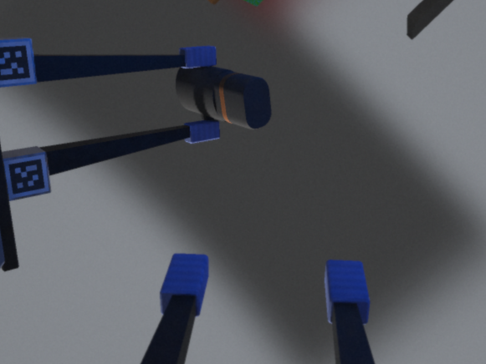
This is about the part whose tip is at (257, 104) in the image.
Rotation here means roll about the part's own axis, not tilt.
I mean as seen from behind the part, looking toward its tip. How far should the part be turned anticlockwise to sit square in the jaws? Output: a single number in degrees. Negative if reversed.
8
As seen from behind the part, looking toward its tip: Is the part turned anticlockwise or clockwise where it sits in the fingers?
Clockwise
